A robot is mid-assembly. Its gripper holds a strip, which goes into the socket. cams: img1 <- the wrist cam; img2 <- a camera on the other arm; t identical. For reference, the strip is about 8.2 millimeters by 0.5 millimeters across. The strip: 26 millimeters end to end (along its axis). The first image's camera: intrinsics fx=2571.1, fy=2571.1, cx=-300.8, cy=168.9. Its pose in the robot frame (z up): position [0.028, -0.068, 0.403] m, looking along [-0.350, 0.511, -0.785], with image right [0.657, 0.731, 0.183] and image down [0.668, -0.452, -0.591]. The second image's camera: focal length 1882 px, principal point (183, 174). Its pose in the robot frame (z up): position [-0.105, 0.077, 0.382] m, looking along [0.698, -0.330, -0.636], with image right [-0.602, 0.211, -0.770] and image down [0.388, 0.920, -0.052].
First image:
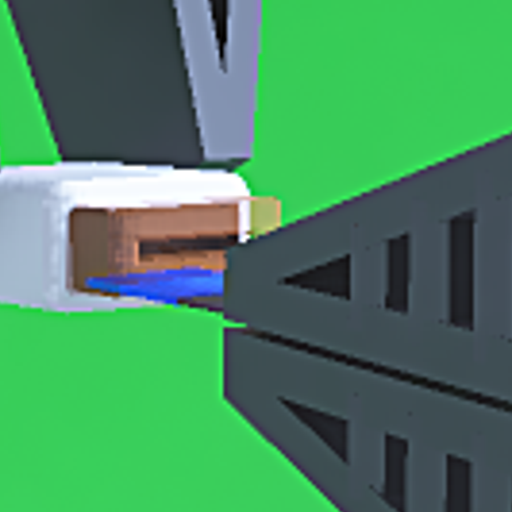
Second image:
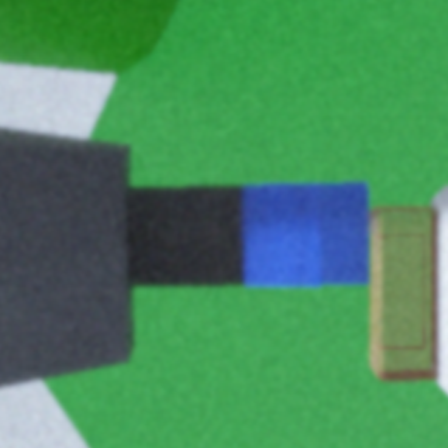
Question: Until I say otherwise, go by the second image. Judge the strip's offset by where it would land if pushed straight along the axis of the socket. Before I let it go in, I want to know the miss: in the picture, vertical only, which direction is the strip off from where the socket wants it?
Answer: Up
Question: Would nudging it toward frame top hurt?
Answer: Yes
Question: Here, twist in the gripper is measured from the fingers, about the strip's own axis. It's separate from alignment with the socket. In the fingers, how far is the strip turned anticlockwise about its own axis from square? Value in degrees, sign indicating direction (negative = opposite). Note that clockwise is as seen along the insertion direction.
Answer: 1
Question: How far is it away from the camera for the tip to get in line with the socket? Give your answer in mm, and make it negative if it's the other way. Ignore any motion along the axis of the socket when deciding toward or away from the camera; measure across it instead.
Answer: -1
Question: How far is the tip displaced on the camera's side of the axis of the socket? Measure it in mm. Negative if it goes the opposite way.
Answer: -1
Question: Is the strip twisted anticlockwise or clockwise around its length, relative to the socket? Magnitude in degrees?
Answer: 1° anticlockwise
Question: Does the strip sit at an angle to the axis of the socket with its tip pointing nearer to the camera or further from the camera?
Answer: Nearer
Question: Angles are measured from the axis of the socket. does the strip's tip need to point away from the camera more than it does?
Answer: yes
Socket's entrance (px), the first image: (199, 248)
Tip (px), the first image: (141, 276)
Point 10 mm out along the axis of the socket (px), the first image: (293, 259)
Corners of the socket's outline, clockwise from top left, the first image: (140, 242), (257, 234), (257, 254), (141, 262)
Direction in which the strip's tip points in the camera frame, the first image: [-0.40, -0.07, 0.91]
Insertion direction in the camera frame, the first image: [-0.40, -0.04, 0.92]
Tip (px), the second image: (368, 233)
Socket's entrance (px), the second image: (373, 292)
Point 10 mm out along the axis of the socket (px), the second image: (247, 294)
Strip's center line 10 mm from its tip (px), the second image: (244, 235)
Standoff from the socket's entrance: 0 mm
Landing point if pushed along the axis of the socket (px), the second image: (370, 233)
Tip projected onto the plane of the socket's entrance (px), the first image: (140, 276)
